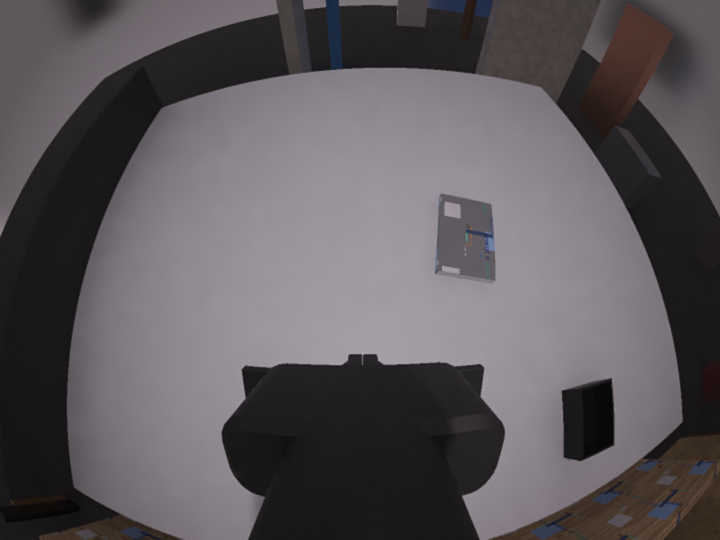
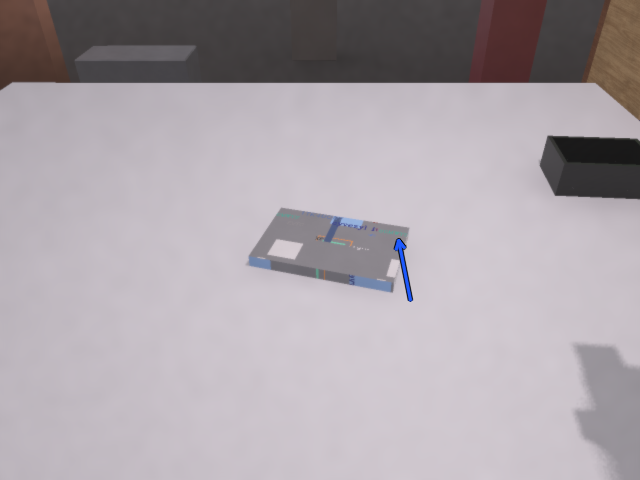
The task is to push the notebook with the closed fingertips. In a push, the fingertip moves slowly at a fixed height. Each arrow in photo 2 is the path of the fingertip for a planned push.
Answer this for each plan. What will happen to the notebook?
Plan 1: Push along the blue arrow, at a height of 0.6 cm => It slides, and turns counterclockwise by about 10° (seen from above).
